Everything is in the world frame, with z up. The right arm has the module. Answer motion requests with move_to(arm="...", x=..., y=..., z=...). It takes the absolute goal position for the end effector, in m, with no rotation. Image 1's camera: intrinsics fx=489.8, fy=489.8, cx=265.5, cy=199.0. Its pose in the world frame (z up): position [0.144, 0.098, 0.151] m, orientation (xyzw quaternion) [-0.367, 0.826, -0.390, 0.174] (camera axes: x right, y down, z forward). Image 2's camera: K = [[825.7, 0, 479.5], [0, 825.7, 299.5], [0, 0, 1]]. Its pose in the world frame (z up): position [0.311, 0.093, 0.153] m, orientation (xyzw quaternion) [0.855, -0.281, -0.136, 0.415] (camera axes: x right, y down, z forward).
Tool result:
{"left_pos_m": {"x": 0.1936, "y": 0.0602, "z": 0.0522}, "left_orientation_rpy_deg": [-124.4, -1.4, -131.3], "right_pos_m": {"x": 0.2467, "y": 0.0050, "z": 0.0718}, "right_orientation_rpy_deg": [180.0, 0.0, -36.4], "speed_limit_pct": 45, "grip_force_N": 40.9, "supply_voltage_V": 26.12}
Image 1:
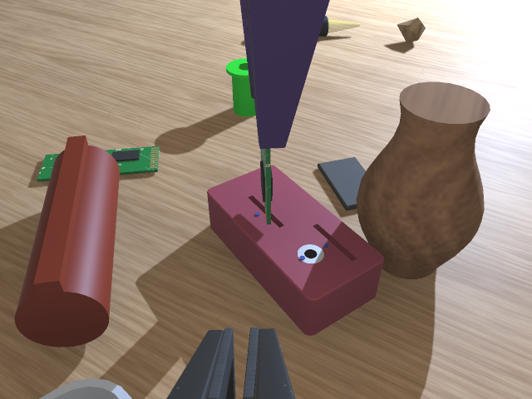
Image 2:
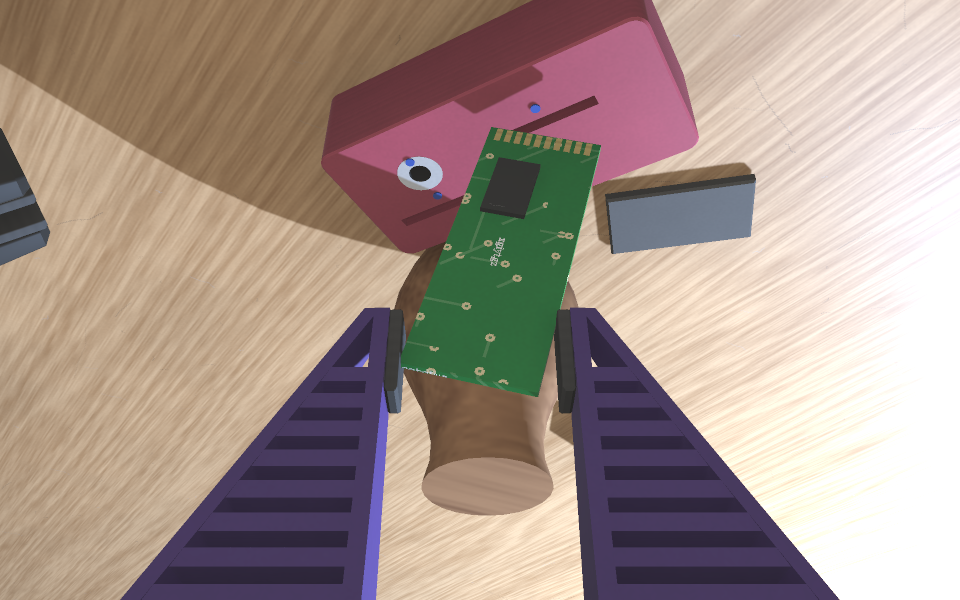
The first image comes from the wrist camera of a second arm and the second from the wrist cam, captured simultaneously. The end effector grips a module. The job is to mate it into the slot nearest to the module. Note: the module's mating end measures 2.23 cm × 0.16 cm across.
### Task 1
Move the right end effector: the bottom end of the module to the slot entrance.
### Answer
move_to(arm="right", x=0.2468, y=0.0053, z=0.0670)

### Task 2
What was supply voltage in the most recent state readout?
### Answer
26.12 V

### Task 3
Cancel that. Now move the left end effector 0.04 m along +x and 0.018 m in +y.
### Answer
move_to(arm="left", x=0.2336, y=0.0782, z=0.0522)
